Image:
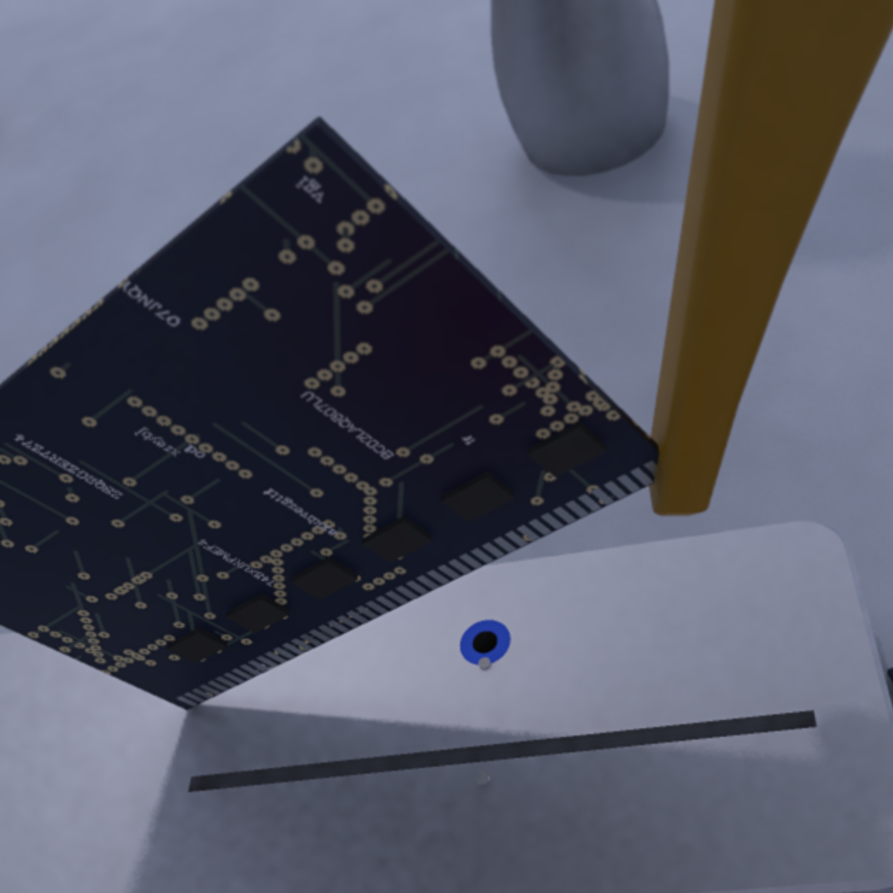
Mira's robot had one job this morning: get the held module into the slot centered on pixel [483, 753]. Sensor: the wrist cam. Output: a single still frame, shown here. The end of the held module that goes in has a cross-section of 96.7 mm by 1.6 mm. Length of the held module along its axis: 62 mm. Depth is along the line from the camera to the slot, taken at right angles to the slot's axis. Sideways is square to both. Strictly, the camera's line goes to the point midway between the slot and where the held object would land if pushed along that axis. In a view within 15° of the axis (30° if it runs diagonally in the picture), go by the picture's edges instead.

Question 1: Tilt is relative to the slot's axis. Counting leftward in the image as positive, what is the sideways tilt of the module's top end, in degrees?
22.5°
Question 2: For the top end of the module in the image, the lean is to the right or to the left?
left
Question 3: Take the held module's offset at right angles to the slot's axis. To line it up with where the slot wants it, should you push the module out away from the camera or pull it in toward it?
Pull in
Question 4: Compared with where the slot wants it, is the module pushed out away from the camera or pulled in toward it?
Pushed out
